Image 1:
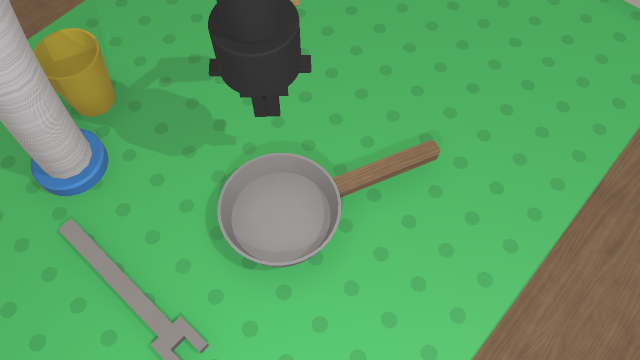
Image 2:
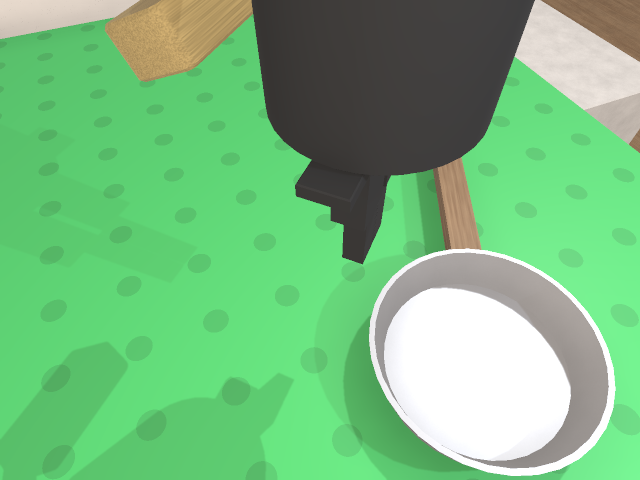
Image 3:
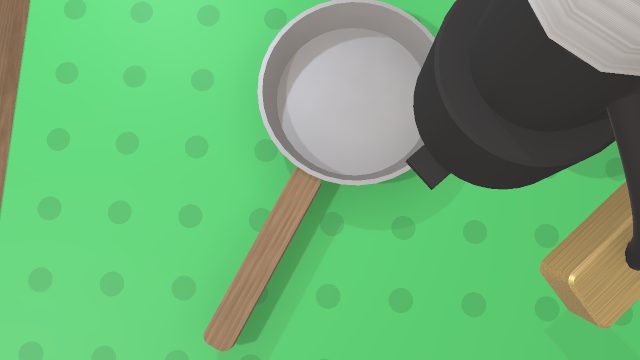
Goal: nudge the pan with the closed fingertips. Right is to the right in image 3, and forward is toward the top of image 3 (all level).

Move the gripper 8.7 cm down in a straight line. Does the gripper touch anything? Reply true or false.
false
